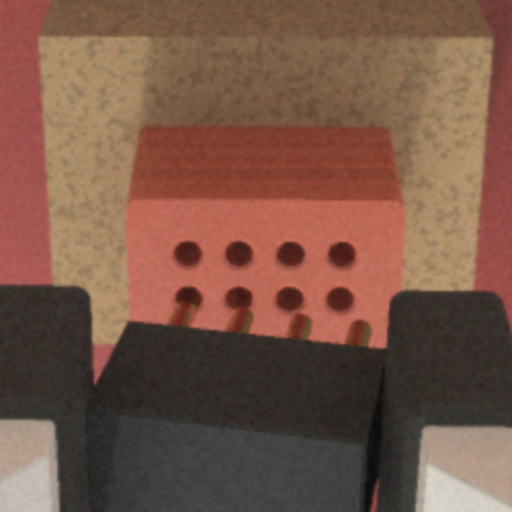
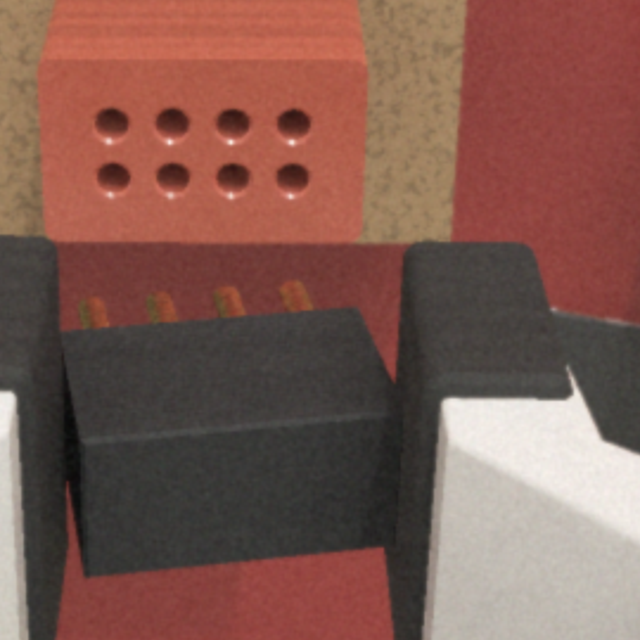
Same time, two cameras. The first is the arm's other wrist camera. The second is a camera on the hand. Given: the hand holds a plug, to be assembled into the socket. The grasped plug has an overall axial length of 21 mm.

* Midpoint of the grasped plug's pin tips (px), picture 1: (271, 345)
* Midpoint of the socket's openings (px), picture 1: (264, 277)
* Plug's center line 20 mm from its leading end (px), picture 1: (225, 477)
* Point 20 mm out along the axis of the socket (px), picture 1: (266, 384)
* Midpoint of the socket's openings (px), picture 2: (202, 153)
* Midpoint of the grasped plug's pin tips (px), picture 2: (192, 329)
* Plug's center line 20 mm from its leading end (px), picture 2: (241, 485)
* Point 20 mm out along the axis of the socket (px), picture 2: (197, 270)
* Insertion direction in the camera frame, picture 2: [0.02, -0.46, 0.89]
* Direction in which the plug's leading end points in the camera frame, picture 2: [-0.17, -0.46, 0.87]
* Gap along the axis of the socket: 20.9 mm
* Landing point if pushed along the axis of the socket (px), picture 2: (198, 201)
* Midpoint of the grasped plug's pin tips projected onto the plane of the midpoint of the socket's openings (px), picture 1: (269, 237)
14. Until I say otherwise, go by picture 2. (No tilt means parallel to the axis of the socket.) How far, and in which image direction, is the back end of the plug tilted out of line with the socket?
10.7° to the right
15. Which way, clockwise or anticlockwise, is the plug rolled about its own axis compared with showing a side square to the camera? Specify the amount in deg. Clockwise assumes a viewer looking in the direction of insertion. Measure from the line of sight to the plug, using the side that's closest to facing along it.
Clockwise, 14.8 degrees
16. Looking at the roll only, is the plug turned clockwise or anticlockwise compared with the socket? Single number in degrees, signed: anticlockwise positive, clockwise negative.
-0.6
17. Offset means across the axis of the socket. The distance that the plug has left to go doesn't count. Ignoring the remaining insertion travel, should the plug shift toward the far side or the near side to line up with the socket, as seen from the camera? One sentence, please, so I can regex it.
It should shift toward the near side.
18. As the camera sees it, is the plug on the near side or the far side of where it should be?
the far side
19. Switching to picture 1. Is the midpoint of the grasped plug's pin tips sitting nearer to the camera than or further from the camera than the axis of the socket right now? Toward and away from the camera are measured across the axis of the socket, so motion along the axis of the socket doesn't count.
Nearer
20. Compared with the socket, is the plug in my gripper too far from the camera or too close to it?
It's too close to the camera.
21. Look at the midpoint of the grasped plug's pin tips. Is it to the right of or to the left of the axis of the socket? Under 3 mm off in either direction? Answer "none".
none
